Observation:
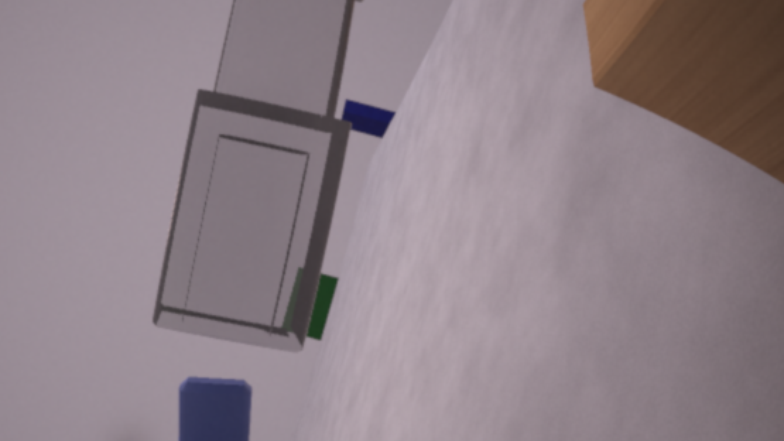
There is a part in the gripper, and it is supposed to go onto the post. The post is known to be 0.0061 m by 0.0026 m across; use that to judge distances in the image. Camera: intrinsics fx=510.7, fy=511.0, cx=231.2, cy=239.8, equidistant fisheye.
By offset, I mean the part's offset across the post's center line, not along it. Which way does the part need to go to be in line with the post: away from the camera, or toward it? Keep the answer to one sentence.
It needs to go away from the camera.
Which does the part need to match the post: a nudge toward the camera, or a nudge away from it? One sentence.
It needs a nudge away from the camera.
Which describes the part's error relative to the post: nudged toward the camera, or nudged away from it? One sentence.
It's nudged toward the camera.
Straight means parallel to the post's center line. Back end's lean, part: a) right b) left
a
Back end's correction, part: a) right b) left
b
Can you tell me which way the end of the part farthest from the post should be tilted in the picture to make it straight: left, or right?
Left
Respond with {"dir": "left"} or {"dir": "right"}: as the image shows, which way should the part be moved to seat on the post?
{"dir": "left"}
